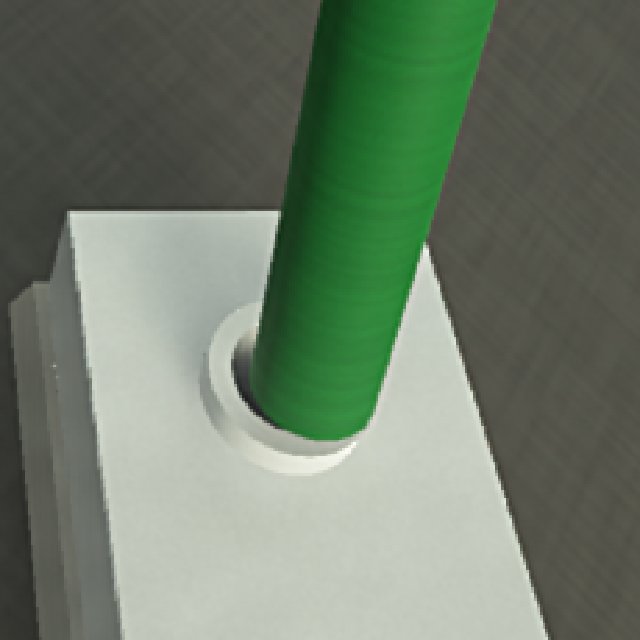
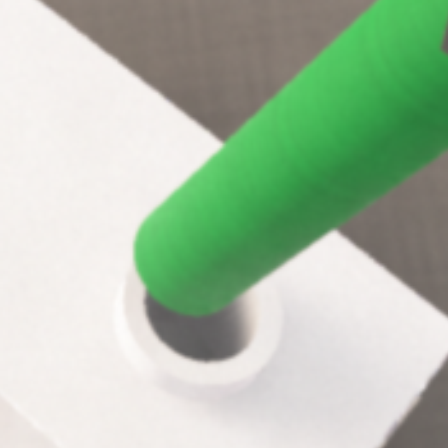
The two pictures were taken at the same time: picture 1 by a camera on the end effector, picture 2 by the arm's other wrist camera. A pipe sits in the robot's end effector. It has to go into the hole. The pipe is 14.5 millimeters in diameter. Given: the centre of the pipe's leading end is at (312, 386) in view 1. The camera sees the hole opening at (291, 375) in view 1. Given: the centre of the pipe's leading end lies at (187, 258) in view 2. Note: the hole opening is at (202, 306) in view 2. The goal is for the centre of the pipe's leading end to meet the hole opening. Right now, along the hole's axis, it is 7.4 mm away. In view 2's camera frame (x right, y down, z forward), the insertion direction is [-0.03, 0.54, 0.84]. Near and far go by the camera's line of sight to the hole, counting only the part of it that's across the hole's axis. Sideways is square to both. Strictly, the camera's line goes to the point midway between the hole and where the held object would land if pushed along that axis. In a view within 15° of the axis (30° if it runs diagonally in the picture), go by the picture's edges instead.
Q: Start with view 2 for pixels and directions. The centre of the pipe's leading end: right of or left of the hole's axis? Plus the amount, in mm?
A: left, 4.3 mm
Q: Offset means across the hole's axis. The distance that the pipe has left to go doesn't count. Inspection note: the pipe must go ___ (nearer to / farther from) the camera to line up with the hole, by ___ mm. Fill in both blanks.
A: Nearer to, 1.3 mm
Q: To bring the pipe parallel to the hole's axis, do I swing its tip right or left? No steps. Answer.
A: right
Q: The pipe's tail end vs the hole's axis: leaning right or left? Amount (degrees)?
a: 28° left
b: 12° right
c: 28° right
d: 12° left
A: b
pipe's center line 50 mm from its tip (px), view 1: (384, 90)
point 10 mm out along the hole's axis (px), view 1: (311, 341)
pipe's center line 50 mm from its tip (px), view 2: (391, 93)
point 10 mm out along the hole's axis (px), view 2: (219, 275)
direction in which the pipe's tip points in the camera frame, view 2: [-0.21, 0.45, 0.87]
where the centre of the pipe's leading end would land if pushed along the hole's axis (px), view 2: (176, 282)
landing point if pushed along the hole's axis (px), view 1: (296, 410)
